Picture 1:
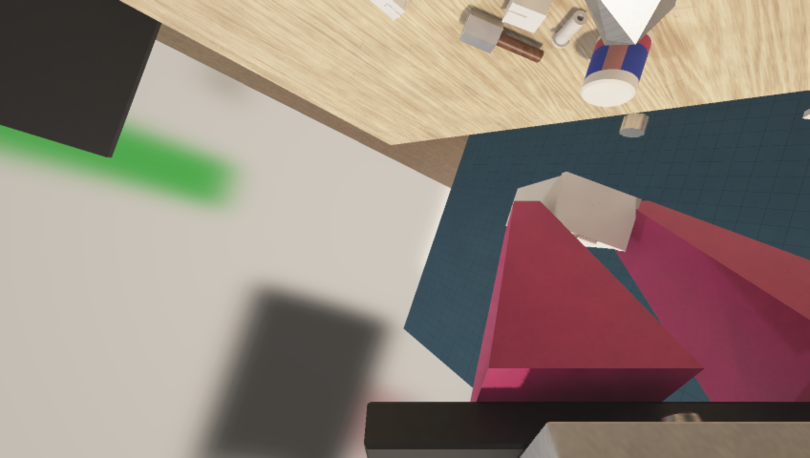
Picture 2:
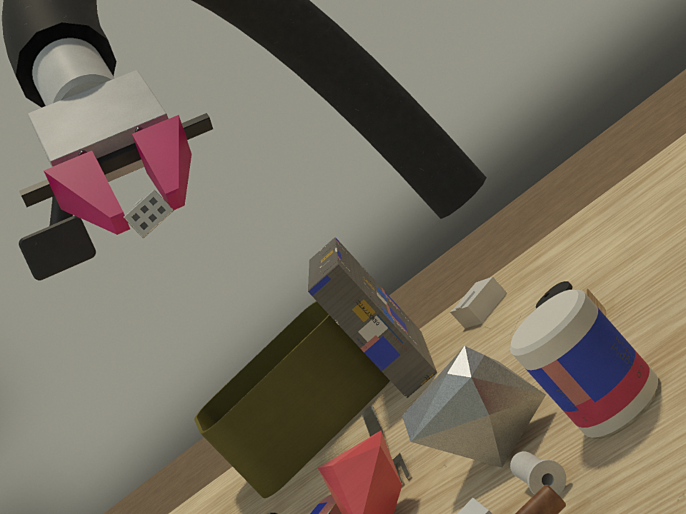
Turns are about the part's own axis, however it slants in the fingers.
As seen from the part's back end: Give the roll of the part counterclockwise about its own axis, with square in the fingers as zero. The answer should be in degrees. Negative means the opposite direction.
-19
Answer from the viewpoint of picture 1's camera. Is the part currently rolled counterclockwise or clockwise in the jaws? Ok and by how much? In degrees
19 degrees clockwise
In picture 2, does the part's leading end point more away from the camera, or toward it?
toward
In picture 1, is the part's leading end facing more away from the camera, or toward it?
away
